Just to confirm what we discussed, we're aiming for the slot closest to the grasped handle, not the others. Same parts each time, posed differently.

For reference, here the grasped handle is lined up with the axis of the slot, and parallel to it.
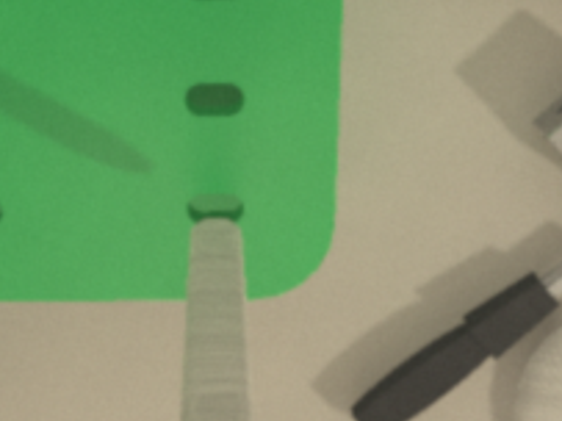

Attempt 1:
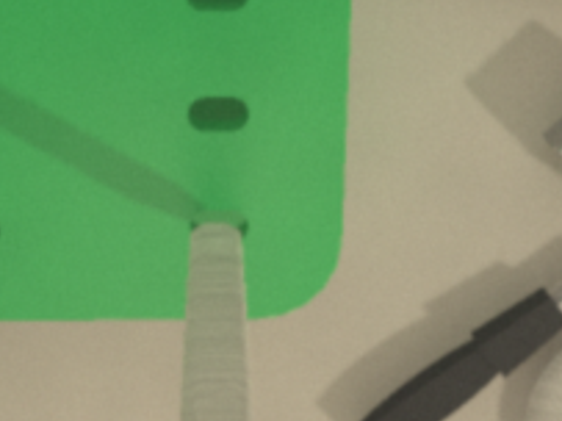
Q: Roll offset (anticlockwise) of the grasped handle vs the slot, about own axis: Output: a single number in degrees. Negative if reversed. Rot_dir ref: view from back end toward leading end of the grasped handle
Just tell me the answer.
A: 0.0
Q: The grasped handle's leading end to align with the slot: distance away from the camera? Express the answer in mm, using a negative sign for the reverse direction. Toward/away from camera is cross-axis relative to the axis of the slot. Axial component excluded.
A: 0
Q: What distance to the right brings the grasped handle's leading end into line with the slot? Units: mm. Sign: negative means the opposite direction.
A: 1
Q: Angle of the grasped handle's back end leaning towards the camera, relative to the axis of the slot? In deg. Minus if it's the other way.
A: 0.3
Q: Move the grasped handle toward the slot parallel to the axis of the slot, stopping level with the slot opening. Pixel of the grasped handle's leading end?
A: (215, 225)

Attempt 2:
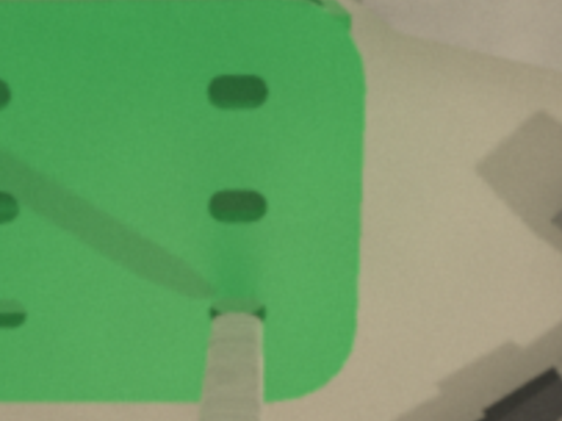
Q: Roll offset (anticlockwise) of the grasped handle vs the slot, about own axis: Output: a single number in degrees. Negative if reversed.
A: 0.0
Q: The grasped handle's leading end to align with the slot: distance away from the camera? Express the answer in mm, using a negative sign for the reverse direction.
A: 0
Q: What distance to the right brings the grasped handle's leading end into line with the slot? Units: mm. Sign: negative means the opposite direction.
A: 0
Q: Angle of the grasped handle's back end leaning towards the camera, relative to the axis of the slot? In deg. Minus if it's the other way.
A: 7.1
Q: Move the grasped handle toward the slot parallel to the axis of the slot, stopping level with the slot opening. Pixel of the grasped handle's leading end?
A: (236, 312)

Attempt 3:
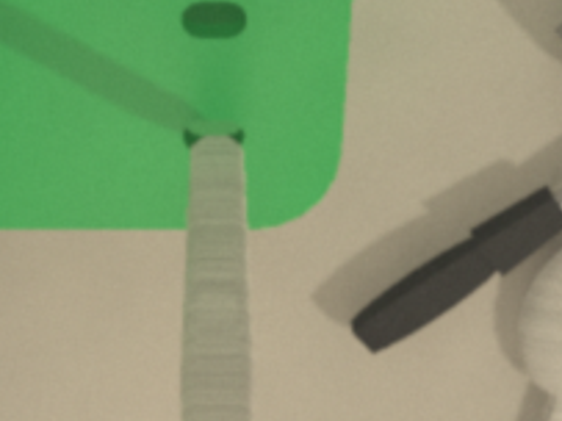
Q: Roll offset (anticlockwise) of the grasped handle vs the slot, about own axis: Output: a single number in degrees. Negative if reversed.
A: 0.0
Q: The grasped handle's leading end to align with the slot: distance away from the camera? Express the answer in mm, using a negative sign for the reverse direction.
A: 0
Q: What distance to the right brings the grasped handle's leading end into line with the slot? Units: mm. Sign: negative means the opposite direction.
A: 0
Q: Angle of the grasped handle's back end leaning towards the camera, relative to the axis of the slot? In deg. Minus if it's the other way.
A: -0.3
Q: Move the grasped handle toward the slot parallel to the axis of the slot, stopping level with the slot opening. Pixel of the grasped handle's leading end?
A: (216, 138)

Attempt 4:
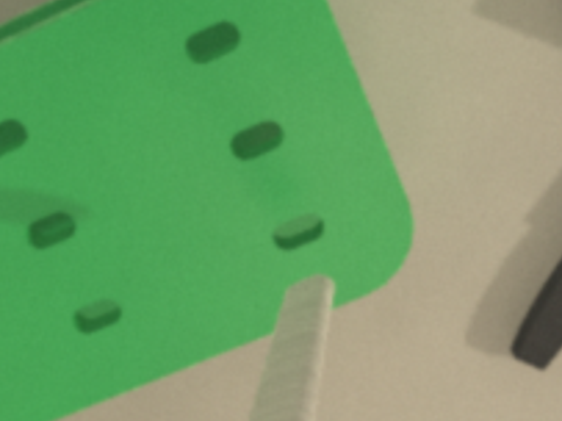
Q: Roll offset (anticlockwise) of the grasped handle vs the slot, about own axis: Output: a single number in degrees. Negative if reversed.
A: 0.3
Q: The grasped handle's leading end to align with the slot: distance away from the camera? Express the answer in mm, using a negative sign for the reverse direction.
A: -1
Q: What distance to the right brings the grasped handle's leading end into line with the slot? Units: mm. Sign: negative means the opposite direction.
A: 0
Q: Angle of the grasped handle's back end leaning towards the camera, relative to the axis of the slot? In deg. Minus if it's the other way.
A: 7.6
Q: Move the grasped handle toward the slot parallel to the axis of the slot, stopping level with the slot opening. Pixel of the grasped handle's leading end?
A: (301, 238)

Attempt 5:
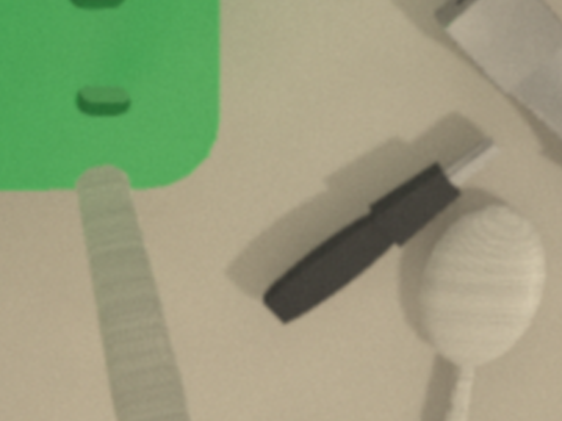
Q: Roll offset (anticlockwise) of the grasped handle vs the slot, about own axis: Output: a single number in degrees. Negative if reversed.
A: 6.8
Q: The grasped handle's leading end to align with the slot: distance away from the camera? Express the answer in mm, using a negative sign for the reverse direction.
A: -4
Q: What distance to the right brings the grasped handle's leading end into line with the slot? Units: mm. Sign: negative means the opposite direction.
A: -2
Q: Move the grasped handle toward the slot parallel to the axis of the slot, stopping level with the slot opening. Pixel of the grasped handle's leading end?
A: (111, 123)

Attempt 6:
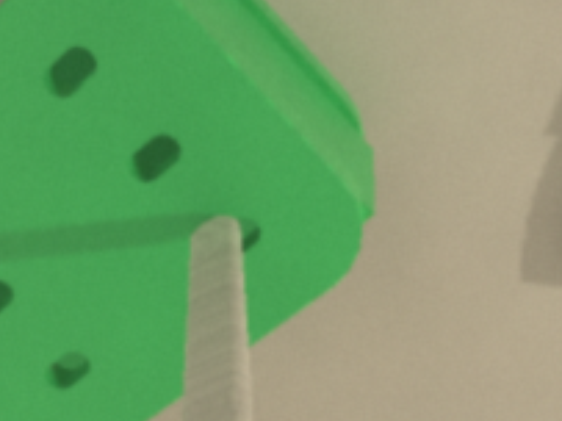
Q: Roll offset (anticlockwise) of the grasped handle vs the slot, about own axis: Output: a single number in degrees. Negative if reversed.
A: -16.1
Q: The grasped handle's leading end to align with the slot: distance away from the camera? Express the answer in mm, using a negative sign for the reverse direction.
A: 2
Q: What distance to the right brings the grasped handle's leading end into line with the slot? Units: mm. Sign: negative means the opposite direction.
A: 4
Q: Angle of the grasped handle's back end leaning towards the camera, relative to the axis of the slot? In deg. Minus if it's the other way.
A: 7.0
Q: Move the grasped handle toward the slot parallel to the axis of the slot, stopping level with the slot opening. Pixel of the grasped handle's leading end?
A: (215, 224)
